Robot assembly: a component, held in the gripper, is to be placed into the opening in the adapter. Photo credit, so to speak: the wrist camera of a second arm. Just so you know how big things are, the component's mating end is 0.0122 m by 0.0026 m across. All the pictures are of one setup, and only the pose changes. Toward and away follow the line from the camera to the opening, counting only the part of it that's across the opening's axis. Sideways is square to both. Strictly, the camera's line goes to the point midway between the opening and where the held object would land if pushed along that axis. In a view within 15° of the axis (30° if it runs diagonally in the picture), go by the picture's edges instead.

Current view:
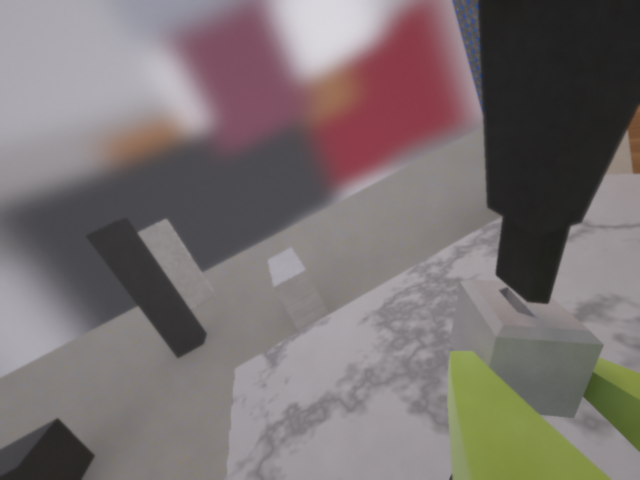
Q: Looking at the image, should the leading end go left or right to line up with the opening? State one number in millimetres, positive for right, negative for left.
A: 0.4
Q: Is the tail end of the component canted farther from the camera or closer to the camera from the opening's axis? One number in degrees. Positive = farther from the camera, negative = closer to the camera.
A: -17.3
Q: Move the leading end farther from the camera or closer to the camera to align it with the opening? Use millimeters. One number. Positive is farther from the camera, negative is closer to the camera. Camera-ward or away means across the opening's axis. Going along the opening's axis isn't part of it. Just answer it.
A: 4.7
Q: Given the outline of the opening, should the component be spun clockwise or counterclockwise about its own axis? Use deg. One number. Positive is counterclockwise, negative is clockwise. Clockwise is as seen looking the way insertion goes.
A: -17.5
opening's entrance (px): (514, 300)
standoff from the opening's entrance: 5.6 mm

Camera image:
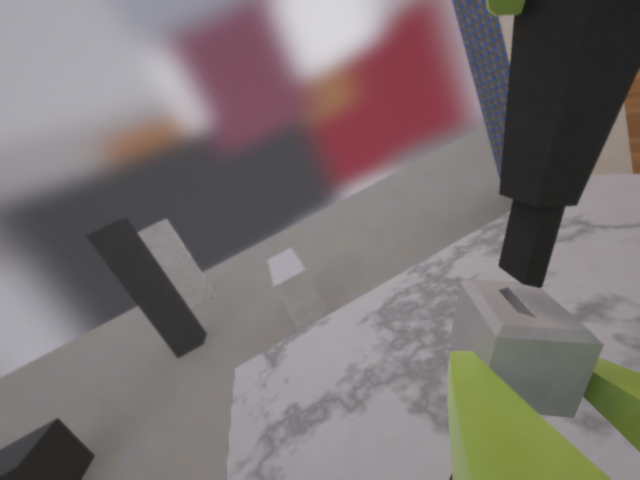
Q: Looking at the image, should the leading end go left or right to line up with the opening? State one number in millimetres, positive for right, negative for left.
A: 1.0
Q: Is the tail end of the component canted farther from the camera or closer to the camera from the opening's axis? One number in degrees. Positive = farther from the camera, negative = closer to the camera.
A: 0.0
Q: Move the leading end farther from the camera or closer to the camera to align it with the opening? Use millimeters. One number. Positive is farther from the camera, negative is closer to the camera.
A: -1.8
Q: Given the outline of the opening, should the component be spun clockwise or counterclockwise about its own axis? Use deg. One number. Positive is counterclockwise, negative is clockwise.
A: -8.3
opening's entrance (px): (514, 300)
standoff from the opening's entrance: 5.2 mm

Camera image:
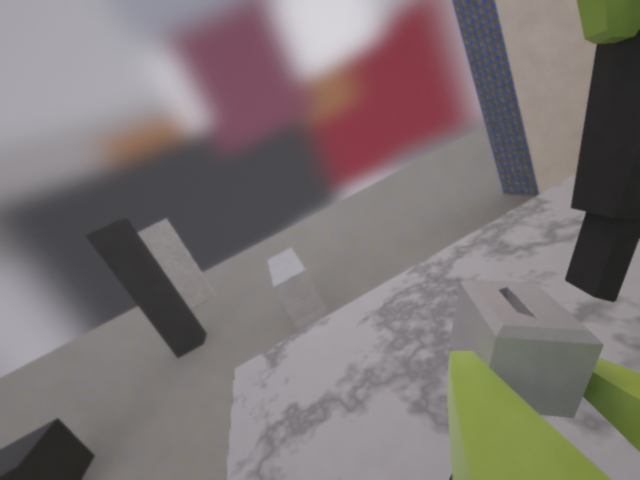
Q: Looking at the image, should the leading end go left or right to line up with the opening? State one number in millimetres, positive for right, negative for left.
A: -10.8
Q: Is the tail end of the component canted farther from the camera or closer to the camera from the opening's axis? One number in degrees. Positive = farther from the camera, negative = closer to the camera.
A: 5.7
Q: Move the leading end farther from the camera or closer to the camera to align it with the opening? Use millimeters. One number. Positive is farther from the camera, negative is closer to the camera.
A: -11.2
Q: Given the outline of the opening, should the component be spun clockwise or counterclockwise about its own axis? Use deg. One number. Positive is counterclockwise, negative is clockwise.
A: -1.4
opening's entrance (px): (514, 300)
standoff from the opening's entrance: 2.0 mm
